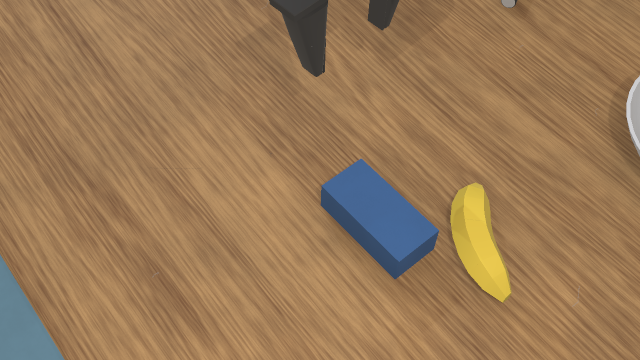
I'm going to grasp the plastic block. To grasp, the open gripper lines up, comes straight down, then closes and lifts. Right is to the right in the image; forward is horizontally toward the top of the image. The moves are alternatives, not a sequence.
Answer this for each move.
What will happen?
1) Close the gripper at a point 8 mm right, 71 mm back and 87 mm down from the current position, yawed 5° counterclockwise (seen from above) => It's held firmly, and lifts cleanly.
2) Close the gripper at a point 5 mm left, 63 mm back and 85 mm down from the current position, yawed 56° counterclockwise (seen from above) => A finger hits the plastic block on the way in.
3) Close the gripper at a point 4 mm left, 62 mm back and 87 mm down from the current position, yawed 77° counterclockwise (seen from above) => A finger hits the plastic block on the way in.
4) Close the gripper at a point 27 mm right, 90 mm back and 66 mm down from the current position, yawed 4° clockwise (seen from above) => The fingers miss it, and close on air.
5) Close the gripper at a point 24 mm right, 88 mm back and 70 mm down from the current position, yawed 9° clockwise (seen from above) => The fingers miss it, and close on air.
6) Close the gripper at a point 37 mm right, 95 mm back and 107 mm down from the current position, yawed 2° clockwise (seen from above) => A finger hits the table on the way in.
